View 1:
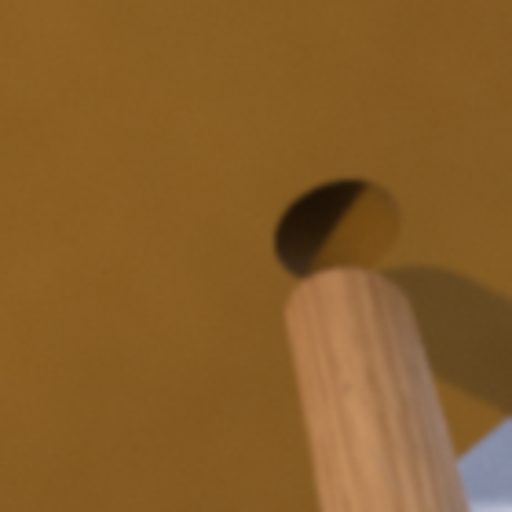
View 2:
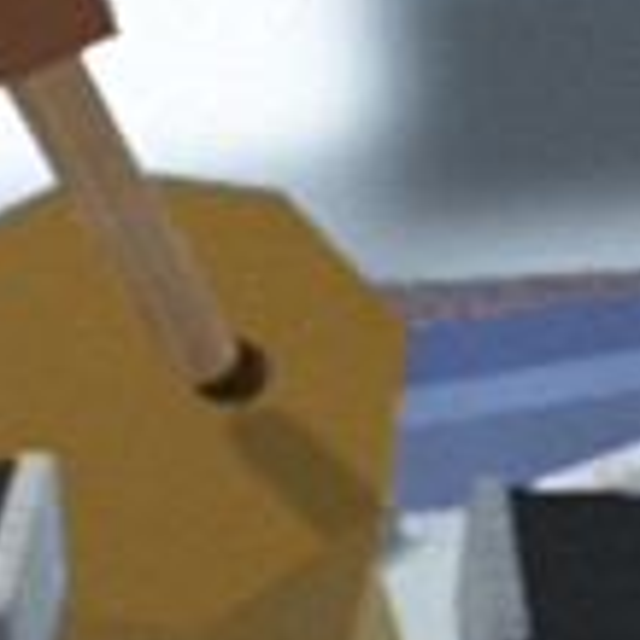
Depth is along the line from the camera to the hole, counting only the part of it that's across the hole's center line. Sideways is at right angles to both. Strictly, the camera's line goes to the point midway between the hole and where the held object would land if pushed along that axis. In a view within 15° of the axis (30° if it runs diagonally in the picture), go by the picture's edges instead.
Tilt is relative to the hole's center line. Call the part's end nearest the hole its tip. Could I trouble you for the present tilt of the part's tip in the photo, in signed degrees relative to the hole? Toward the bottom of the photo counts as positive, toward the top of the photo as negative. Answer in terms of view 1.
-14°
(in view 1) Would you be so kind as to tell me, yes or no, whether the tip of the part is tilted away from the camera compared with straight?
Yes
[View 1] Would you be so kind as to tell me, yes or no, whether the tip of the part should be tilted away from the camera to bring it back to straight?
No
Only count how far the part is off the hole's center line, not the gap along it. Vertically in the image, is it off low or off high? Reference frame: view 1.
Low
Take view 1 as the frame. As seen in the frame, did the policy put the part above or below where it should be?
Below
